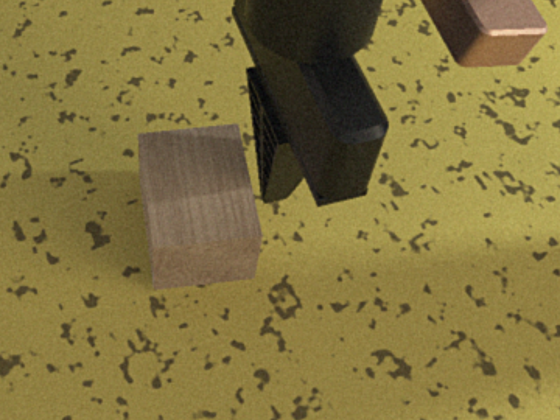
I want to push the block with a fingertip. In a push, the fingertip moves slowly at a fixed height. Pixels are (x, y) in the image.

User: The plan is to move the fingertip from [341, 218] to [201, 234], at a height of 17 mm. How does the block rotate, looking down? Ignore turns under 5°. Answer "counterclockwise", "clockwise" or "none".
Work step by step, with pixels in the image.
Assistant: In the image, it goes mostly left.
The center of mass is at [196, 206]. Projected to the push's height, it's at [195, 212].
The push's line passes below the center of mass.
Pushing left, below the center of mass, turns it clockwise.
Answer: clockwise
